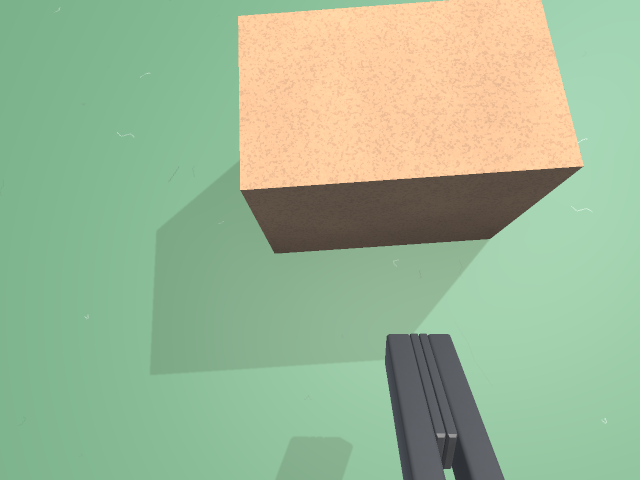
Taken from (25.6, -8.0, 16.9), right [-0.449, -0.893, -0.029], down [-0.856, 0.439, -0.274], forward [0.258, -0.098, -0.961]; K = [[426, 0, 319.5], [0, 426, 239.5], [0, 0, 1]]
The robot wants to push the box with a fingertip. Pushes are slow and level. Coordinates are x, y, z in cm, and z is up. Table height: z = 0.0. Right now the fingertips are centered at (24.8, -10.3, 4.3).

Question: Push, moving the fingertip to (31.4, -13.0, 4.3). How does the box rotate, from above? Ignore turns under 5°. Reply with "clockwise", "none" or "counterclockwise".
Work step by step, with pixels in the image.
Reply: The push goes from (416, 348) to (386, 126).
In the image, it goes mostly up.
The center of mass is at (384, 145). Projected to the push's height, it's at (388, 131).
The push's line passes through the center of mass.
Pushing up, through the center of mass, slides it with almost no turn.
Answer: none
